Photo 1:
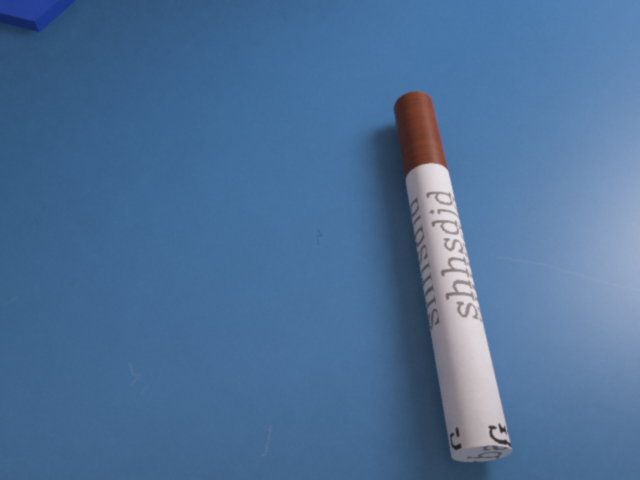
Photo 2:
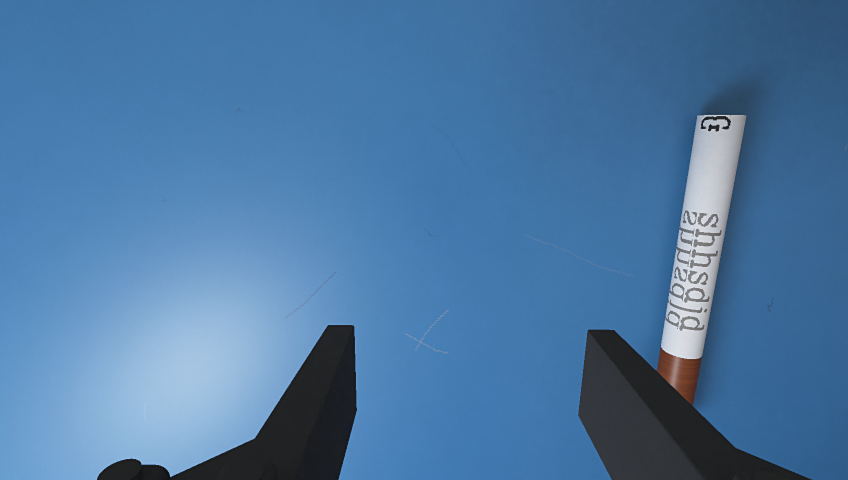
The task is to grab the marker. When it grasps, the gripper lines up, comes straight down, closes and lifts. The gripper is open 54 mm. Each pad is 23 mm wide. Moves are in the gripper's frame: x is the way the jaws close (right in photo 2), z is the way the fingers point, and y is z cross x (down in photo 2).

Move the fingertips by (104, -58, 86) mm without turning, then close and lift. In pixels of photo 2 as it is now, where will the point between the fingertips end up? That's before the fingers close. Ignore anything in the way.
(718, 129)

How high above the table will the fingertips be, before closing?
6 mm

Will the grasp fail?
No.
